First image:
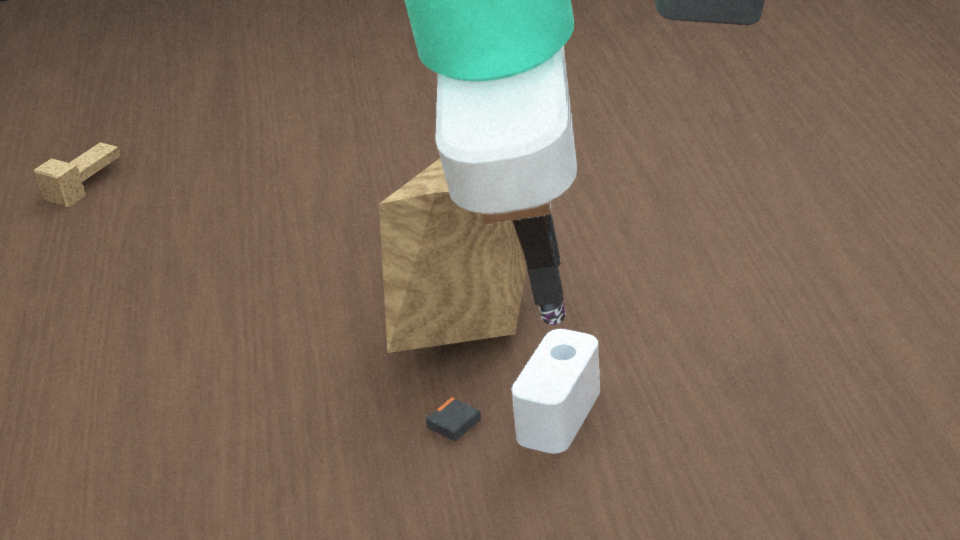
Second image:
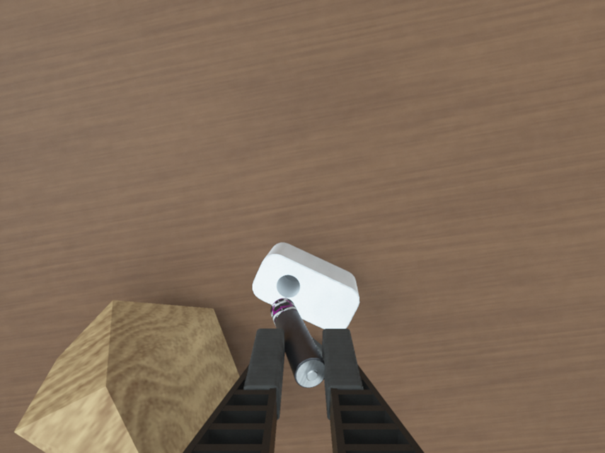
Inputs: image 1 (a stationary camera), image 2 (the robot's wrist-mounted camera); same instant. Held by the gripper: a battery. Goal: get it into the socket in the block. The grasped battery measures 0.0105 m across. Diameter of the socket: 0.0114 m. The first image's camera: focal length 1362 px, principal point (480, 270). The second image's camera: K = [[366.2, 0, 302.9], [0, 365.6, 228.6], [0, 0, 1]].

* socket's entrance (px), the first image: (563, 352)
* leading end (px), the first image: (553, 315)
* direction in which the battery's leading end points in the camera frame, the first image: [0.17, 0.58, 0.80]
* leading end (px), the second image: (282, 308)
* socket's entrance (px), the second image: (288, 286)
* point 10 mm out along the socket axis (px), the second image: (285, 293)
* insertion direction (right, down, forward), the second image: [0.08, -0.16, 0.98]
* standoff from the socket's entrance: 20 mm
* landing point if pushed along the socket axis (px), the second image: (288, 292)
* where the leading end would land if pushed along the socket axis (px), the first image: (555, 352)
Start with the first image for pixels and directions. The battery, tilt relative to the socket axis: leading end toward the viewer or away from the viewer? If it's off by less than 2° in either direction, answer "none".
away
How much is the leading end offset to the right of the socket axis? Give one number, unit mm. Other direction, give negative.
-3
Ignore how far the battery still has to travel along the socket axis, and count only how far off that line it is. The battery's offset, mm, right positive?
-3 mm
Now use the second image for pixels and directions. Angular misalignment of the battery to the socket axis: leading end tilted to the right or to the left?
left
